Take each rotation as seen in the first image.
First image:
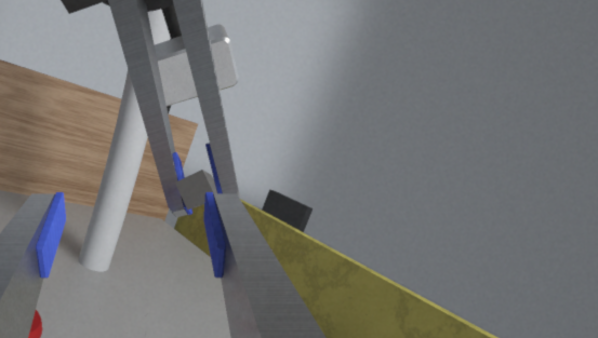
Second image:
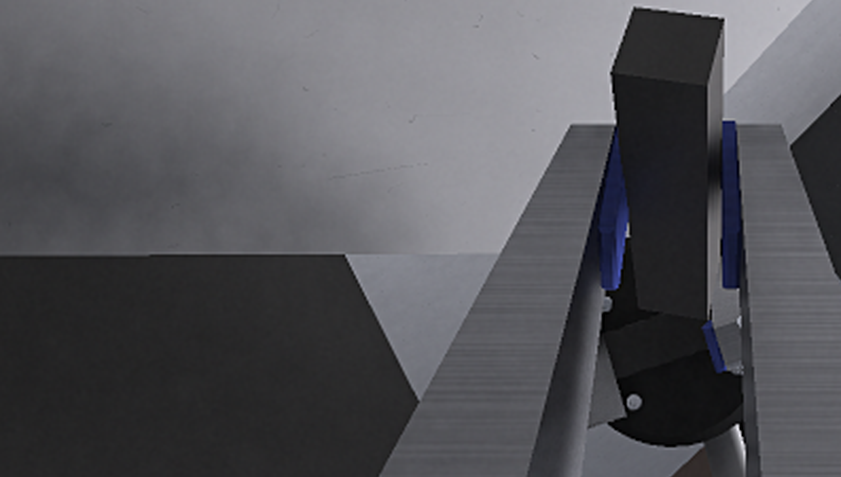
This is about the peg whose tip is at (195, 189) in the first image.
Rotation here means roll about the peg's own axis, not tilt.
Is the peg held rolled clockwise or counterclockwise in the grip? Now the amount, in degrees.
counterclockwise, 10°
